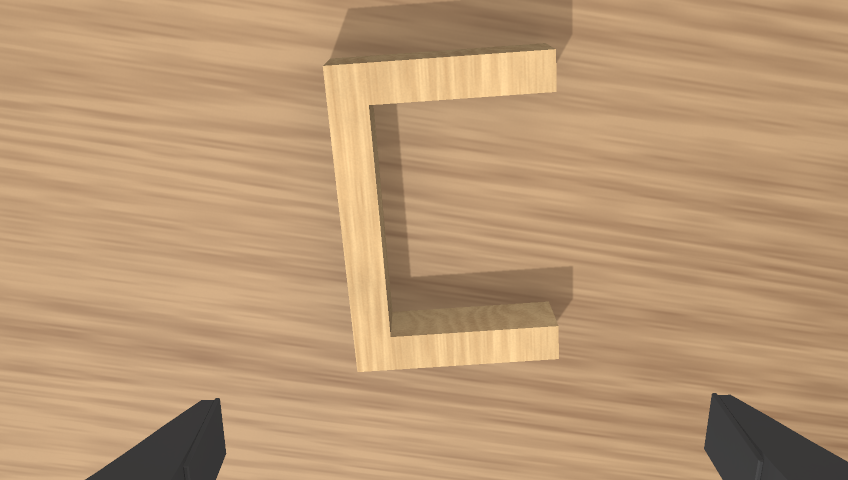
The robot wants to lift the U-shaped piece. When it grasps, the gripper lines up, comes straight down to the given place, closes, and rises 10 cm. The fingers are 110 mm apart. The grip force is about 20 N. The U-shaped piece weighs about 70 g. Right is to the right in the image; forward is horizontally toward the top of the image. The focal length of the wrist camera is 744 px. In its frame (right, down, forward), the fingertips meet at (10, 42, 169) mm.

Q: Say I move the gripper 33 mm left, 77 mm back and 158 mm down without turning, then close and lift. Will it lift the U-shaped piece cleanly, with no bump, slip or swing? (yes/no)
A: no

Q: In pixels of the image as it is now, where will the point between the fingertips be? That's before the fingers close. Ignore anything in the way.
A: (370, 370)

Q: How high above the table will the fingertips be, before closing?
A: 15 mm

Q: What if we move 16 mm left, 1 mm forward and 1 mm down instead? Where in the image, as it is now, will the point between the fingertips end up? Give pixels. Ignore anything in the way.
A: (395, 419)

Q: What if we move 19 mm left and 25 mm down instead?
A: (387, 368)

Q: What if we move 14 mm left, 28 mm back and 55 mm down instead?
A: (408, 399)

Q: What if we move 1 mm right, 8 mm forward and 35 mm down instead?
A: (460, 324)
